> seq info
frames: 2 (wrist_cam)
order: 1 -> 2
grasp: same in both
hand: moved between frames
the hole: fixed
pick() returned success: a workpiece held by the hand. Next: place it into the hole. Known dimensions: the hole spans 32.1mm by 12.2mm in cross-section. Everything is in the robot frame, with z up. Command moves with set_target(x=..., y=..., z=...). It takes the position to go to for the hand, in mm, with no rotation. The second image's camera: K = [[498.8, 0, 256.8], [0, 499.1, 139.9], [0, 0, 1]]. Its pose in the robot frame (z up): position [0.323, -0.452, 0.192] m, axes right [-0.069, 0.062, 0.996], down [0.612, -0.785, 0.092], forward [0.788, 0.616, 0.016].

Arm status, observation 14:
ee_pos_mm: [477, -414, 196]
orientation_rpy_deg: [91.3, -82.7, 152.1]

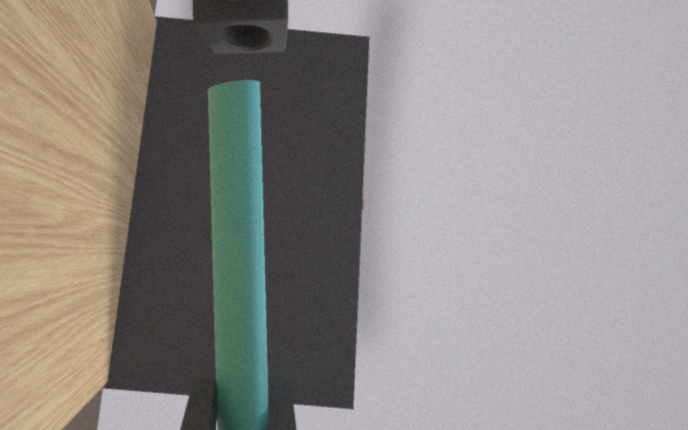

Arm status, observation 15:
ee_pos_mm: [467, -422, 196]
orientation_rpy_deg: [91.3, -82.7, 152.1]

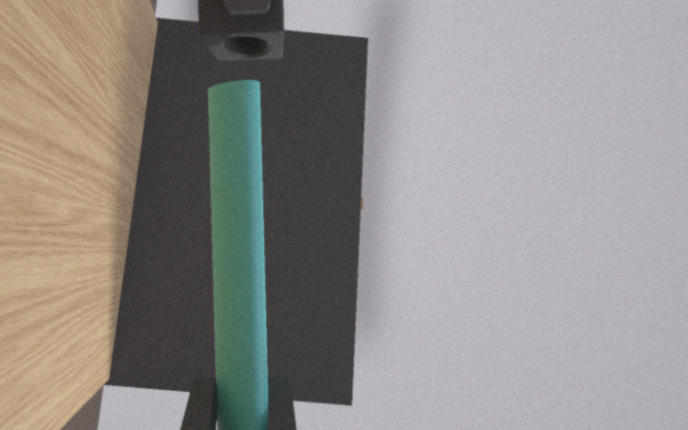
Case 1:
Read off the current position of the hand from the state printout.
[467, -422, 196]
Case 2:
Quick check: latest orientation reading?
[91.3, -82.7, 152.1]
